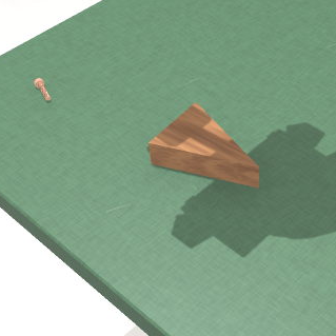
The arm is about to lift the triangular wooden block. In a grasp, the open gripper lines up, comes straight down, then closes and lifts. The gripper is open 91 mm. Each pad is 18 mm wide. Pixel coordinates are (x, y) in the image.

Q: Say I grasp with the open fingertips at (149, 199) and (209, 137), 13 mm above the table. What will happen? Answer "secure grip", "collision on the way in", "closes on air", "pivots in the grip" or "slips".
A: collision on the way in
